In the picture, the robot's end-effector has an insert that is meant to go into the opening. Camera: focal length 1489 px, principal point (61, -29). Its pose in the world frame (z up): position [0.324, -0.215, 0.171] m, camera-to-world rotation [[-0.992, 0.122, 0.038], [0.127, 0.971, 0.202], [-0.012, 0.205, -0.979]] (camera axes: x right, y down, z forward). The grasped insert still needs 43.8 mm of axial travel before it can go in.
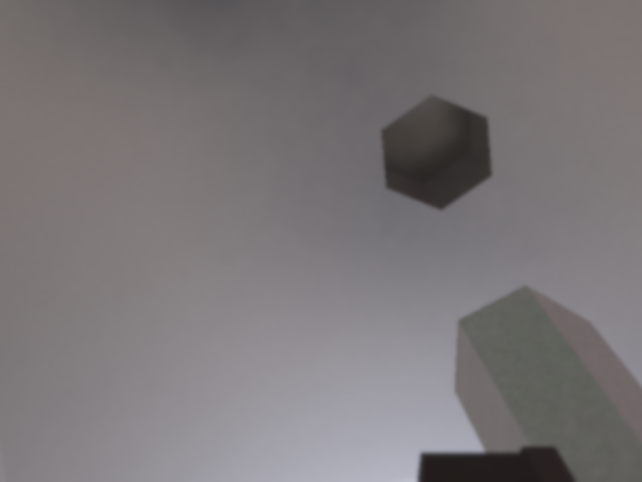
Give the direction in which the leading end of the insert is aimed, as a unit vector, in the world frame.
[-0.01, 0.04, -1.00]
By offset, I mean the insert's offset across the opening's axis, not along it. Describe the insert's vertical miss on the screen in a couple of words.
Too far down
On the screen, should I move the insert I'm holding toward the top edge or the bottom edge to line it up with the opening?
top
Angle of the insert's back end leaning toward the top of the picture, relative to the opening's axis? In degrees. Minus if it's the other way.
2
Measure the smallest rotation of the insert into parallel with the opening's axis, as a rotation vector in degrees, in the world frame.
[-2, -1, 0]
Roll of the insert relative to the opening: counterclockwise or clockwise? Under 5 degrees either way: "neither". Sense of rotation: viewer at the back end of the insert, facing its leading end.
clockwise
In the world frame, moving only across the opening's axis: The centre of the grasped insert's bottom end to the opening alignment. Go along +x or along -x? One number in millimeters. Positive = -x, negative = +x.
3.6
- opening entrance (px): (436, 153)
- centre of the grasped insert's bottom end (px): (521, 356)
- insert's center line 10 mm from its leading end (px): (559, 415)
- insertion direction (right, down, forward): [0.01, -0.20, 0.98]
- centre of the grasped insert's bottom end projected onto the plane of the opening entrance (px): (404, 171)
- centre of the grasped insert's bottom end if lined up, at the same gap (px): (566, 332)
